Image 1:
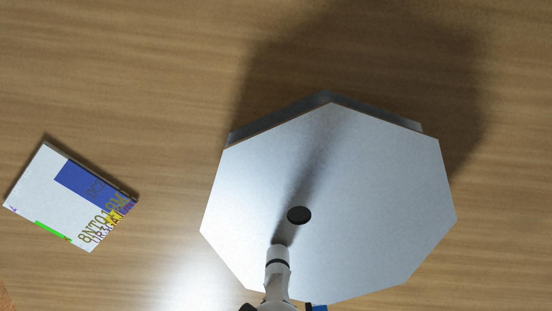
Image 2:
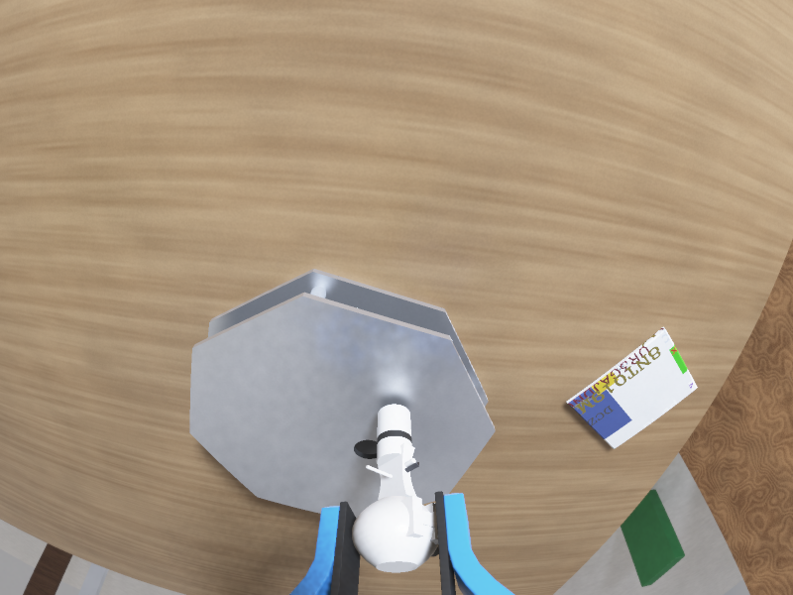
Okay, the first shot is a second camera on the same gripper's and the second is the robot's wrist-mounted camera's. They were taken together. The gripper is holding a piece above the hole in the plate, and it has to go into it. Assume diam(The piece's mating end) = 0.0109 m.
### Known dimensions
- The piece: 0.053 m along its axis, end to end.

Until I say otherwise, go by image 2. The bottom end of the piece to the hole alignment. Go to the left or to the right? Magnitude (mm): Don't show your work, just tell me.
8 mm left
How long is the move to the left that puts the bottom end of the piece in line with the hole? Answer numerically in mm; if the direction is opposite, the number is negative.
+8
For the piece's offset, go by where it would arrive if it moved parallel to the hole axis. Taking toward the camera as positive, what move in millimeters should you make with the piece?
-22 mm
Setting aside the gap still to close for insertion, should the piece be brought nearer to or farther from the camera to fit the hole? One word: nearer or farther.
farther
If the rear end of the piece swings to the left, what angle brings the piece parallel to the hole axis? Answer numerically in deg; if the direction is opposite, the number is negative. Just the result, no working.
+2
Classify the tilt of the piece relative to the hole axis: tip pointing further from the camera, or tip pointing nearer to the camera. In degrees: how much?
8° nearer
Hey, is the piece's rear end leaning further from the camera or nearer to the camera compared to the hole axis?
Further
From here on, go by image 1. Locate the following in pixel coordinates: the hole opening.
[299, 215]
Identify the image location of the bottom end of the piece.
[277, 252]
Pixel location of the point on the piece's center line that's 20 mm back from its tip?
[277, 284]
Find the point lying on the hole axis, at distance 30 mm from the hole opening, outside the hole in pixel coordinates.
[304, 270]
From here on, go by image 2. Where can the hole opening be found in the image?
[368, 449]
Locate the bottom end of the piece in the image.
[393, 413]
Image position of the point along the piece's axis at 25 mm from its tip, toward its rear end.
[395, 479]
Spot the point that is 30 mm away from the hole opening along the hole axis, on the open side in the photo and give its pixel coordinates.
[364, 517]
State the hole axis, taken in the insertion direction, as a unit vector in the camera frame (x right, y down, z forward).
[0.00, -0.49, 0.87]
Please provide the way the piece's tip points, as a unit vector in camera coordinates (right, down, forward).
[-0.02, -0.60, 0.80]
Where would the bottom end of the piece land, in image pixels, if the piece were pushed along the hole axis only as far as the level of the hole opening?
[394, 409]
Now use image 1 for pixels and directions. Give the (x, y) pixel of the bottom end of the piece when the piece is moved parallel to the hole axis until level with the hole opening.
[277, 249]
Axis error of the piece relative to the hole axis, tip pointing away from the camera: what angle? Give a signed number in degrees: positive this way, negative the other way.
+8
